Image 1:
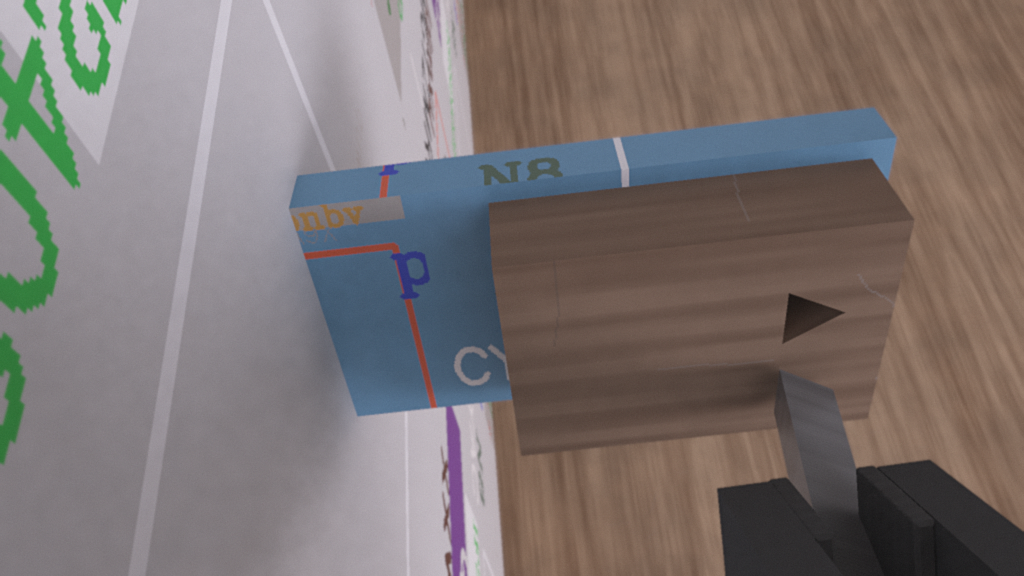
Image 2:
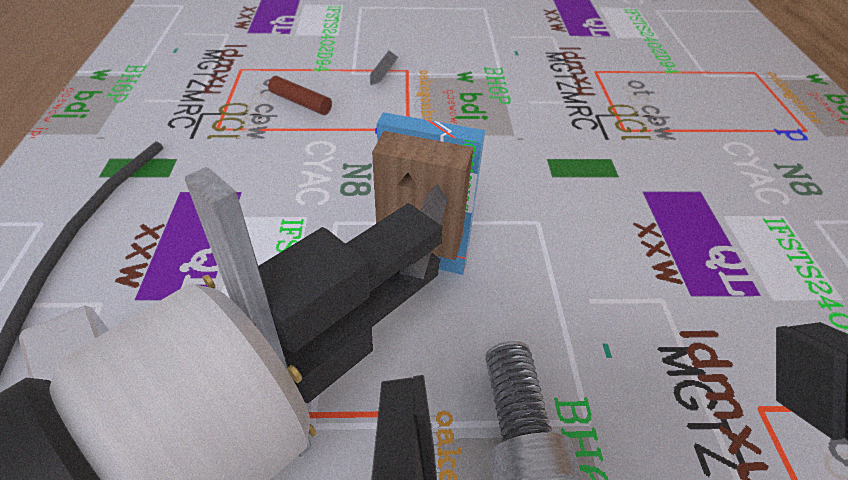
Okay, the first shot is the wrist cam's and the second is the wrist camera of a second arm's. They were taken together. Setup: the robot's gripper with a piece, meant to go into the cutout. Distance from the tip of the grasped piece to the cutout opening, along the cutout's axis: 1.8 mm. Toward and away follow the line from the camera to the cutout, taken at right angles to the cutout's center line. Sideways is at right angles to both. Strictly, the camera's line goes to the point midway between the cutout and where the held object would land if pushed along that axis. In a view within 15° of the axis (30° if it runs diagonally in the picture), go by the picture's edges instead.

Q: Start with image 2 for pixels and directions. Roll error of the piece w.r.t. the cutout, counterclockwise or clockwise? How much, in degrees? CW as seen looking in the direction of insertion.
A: 0°
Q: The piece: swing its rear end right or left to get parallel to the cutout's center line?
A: left
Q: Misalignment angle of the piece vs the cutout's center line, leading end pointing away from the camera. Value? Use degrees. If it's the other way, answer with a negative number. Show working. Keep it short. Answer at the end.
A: If it were straight, the piece would be seen about 44° from end-on
It's seen about 50° from end-on
Its rear end leans 50 - 44 = 6° farther from the camera, so its leading end points closer to the camera
Final answer: -6
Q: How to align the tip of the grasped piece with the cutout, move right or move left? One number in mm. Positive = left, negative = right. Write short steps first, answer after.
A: Leading end at (437, 192), cutout at (407, 182)
Gap along the axis ≈ 1.8 mm
Pushed straight in, it lands at (438, 189)
Its miss has a component of 30.9 px right
Scale that way ≈ 2.44 px/mm
Offset = 30.9 / 2.44 = 12.7 mm
Final answer: 12.7
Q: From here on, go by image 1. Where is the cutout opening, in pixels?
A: (805, 316)
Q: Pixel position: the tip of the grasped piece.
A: (795, 390)
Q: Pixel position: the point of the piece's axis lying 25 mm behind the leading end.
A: (832, 538)
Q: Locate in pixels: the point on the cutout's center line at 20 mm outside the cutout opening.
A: (856, 427)
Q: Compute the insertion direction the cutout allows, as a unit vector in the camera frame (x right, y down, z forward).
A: [-0.05, -0.64, 0.77]
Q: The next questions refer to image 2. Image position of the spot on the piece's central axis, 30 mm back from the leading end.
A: (417, 251)
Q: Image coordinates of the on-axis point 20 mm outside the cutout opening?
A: (393, 215)
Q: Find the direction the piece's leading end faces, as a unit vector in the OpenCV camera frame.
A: [0.26, -0.78, 0.56]
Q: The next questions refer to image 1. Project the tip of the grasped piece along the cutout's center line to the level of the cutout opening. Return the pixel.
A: (791, 381)
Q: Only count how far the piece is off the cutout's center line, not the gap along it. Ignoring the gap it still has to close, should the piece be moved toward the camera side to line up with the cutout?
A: Yes
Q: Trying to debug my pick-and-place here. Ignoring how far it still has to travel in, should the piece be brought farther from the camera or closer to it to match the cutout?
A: Closer
